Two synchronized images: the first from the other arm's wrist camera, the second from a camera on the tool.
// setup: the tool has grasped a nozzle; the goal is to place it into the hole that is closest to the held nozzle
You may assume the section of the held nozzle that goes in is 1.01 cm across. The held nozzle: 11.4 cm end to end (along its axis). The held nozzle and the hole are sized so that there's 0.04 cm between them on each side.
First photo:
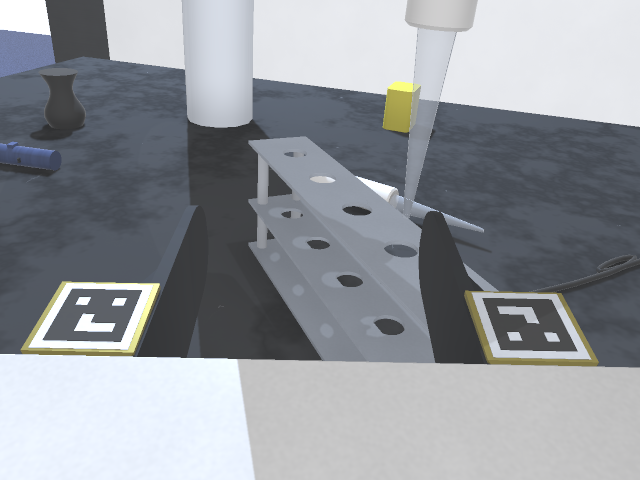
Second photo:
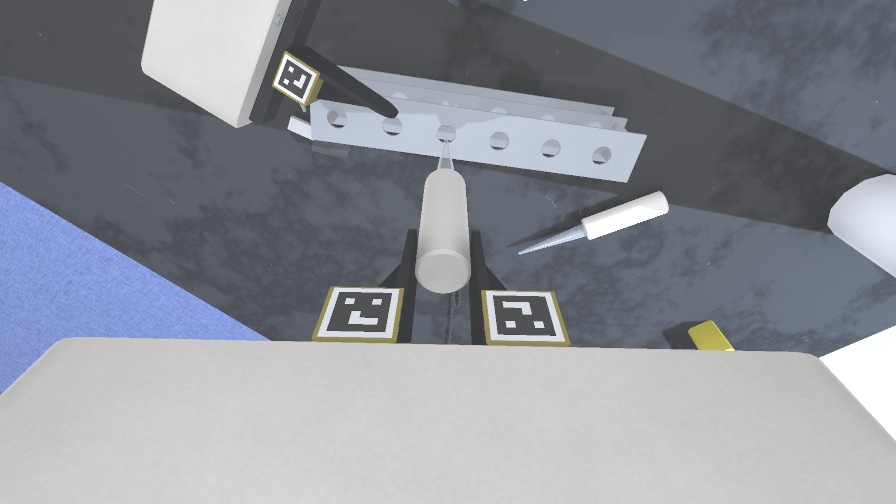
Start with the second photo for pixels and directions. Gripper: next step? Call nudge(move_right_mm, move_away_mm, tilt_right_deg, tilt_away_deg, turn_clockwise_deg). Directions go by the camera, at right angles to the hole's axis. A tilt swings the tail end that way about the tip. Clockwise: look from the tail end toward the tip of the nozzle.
nudge(0.0, 0.1, 0, -1, 0)
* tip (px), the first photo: (405, 217)
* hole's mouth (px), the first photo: (401, 248)
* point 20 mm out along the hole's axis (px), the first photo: (410, 189)
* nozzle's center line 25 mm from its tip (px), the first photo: (419, 137)
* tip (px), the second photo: (446, 140)
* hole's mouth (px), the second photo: (446, 133)
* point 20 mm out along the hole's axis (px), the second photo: (446, 146)
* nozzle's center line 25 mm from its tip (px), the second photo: (445, 159)
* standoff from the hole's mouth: 10.9 mm
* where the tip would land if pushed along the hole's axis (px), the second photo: (446, 133)
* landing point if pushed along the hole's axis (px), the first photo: (400, 248)
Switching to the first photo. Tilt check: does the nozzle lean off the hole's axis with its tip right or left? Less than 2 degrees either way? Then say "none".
none
